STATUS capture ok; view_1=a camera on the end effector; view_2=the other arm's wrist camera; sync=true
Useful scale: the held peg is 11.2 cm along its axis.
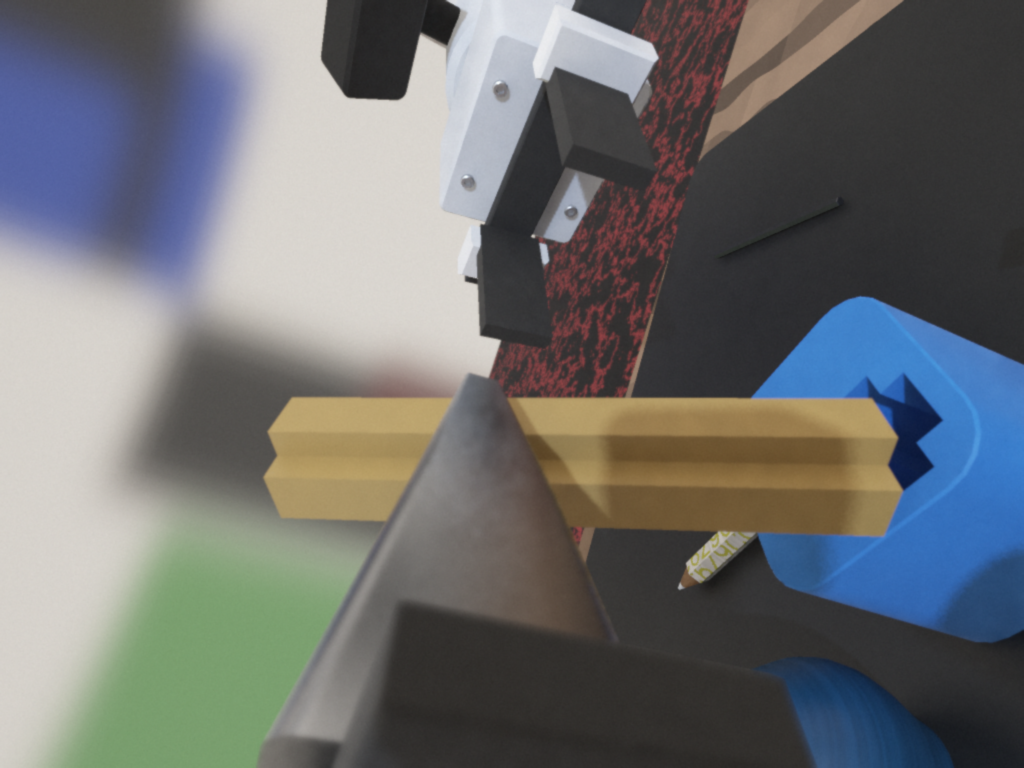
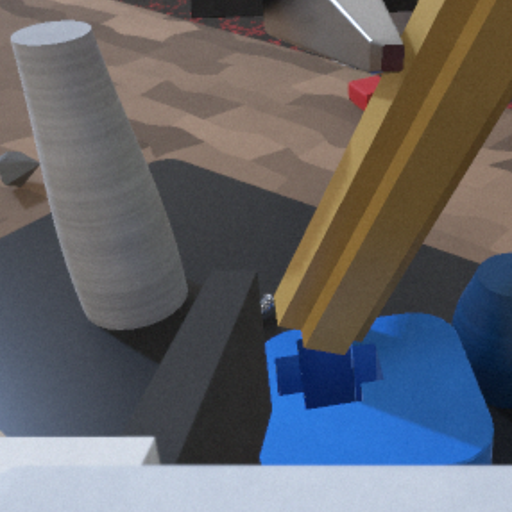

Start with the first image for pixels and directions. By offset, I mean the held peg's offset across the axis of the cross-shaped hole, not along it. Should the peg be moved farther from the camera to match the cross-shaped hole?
Yes
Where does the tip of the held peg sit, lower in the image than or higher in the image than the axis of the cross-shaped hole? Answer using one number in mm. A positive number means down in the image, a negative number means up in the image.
5
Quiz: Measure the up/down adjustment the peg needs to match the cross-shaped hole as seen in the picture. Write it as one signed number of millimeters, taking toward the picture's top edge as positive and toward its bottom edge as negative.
+5 mm
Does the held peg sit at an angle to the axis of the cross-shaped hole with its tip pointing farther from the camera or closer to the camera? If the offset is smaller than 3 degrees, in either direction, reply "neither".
Closer
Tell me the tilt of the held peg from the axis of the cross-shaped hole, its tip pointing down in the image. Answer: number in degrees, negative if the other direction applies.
-21
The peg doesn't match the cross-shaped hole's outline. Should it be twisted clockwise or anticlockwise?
clockwise
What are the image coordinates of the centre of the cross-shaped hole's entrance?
(870, 441)
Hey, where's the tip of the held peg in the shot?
(866, 467)
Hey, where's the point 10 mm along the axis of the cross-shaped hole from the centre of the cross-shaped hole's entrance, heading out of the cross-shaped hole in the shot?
(831, 426)
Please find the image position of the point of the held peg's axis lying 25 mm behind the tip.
(725, 464)
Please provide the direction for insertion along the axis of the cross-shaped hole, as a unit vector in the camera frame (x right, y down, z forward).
[0.92, 0.31, 0.22]
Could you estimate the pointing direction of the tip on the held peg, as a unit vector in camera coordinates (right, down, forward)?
[0.99, 0.00, -0.14]
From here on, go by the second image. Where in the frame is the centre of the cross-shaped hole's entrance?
(328, 368)
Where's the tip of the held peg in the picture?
(318, 319)
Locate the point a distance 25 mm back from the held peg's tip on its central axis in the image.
(357, 247)
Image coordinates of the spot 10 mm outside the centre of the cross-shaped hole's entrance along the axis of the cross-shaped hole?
(324, 339)
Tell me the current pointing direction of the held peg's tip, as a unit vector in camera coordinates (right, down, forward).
[-0.45, 0.70, 0.55]
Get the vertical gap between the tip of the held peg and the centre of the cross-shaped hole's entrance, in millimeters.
8
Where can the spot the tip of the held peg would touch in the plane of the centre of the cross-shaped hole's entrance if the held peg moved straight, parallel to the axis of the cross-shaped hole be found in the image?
(321, 342)
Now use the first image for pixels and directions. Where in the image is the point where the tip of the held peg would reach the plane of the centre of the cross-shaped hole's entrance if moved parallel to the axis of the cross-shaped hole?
(899, 478)
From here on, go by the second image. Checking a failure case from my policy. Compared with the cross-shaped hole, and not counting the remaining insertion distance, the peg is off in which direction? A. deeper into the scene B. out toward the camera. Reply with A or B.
A
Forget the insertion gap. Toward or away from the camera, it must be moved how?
Toward the camera
